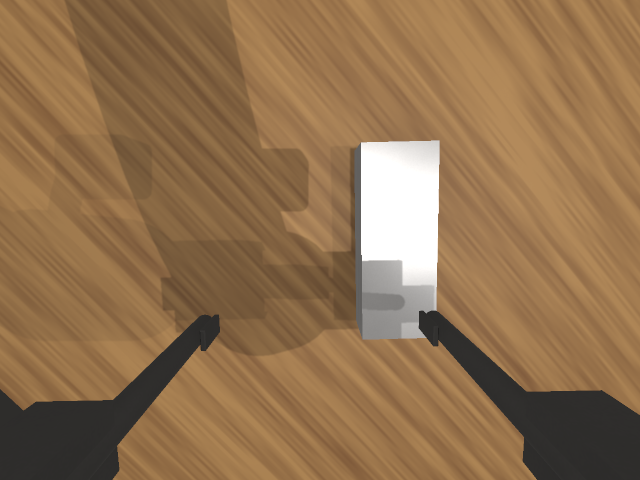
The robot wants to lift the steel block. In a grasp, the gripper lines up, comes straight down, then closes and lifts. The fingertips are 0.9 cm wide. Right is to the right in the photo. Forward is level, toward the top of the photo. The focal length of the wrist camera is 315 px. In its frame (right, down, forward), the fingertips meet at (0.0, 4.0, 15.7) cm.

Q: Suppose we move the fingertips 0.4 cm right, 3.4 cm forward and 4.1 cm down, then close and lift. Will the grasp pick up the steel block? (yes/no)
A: no
